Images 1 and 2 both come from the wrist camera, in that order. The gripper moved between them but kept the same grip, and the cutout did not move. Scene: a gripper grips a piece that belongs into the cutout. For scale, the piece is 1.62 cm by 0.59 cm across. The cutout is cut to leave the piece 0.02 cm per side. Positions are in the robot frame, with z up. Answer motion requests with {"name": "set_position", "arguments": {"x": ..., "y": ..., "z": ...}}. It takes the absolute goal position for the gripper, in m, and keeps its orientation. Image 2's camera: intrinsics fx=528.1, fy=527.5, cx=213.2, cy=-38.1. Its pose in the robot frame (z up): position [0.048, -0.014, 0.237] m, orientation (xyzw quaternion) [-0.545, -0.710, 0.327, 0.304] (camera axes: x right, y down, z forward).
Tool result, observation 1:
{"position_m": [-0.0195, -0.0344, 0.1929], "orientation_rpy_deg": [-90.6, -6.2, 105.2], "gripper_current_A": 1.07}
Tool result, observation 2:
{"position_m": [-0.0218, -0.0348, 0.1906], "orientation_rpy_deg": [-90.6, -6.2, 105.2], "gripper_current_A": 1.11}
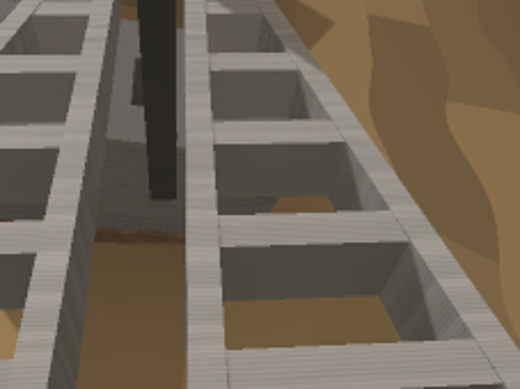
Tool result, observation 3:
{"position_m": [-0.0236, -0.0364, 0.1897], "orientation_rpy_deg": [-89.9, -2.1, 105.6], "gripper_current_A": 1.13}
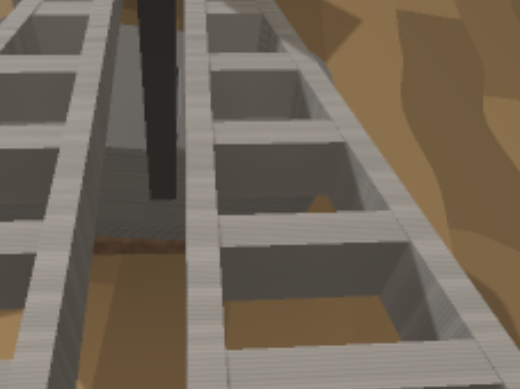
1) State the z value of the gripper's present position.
0.1897
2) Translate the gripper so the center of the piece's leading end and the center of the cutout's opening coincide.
{"name": "set_position", "arguments": {"x": -0.0471, "y": -0.0427, "z": 0.1891}}
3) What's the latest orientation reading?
[-89.9, -2.1, 105.6]
